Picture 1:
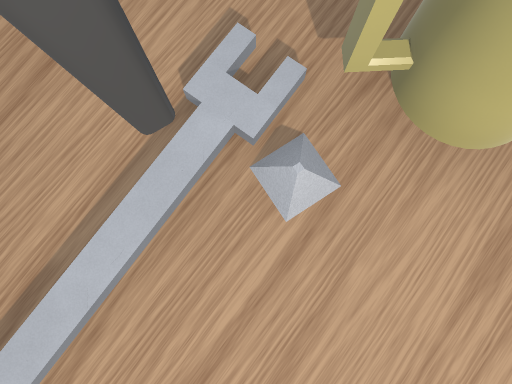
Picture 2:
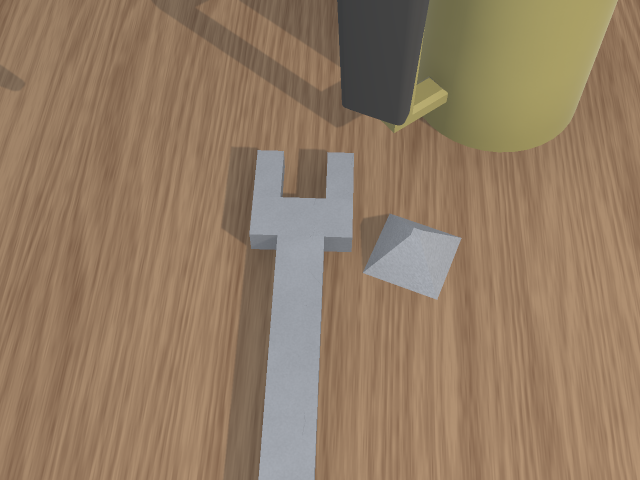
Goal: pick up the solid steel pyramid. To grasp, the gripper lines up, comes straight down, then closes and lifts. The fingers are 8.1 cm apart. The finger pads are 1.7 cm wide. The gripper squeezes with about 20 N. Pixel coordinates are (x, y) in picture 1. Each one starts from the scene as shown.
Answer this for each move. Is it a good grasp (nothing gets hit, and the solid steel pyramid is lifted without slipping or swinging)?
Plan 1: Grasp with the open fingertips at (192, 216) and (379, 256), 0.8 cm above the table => No
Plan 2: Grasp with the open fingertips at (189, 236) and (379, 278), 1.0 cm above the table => No
